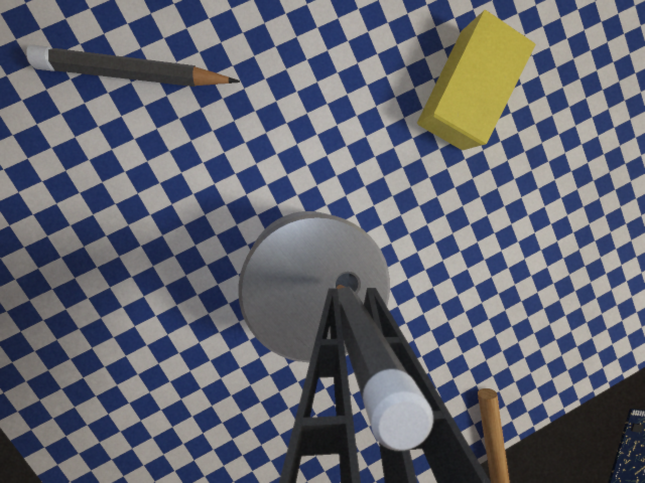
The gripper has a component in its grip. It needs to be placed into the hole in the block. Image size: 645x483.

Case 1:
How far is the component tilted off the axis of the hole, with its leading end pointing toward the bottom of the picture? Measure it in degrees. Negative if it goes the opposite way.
1
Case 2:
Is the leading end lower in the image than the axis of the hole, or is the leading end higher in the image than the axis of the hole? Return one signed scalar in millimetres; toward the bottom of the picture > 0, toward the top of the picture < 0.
-1.6
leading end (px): (338, 285)
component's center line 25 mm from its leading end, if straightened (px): (350, 302)
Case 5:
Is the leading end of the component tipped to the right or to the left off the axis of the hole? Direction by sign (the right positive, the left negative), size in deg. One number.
4
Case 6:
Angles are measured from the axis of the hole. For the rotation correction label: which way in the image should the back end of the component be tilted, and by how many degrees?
Right, 4°
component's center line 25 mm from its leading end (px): (346, 301)
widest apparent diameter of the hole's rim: 23 px
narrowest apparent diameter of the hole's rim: 22 px
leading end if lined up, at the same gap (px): (350, 288)
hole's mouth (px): (347, 285)
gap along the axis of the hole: 6.1 mm
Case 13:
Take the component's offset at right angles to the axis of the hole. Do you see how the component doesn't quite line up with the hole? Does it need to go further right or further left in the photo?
It needs to go further right.
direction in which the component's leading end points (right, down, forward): [-0.08, -0.11, 0.99]
